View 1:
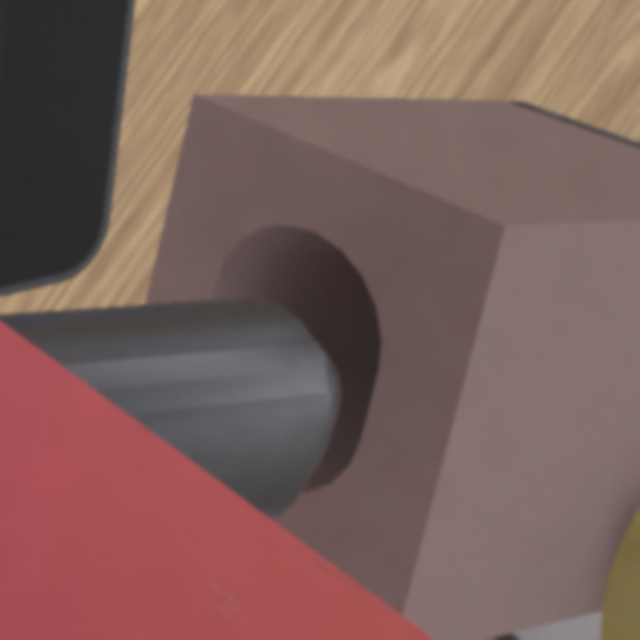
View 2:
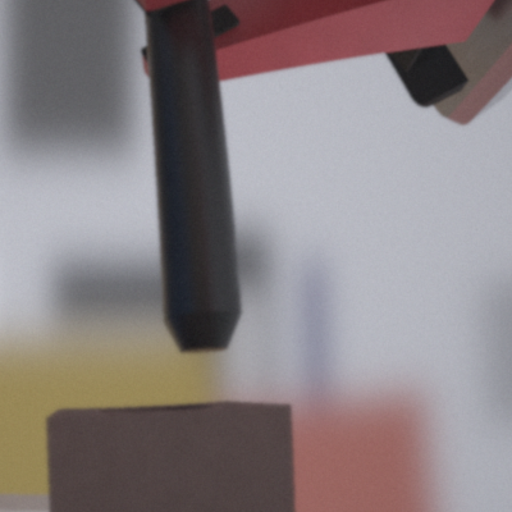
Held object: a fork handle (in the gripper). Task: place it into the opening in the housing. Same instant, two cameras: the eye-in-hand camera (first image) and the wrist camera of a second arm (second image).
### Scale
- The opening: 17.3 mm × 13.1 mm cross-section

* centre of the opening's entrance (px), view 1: (284, 357)
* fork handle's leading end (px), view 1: (296, 403)
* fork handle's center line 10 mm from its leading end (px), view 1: (180, 416)
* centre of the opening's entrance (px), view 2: (155, 408)
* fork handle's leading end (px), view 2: (203, 351)
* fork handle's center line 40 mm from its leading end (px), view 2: (181, 57)
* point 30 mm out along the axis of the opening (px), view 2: (143, 167)
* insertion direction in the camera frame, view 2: [0.04, 0.97, -0.25]
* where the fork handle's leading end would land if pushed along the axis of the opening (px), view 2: (206, 405)
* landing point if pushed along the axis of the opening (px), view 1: (367, 395)
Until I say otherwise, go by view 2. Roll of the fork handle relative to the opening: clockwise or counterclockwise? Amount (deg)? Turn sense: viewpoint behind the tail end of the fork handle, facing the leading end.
clockwise, 3°
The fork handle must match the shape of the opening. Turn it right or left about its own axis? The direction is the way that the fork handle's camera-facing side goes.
right
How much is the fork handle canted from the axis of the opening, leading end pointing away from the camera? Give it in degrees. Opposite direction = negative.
0
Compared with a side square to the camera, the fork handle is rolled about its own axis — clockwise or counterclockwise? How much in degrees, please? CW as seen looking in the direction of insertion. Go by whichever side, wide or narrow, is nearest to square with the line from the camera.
counterclockwise, 8°
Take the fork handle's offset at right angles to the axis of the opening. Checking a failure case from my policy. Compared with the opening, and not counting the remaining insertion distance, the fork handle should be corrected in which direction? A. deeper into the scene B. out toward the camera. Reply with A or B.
B
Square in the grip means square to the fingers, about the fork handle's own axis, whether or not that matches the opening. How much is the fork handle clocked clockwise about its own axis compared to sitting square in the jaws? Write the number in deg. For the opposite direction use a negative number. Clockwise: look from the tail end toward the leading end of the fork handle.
-6
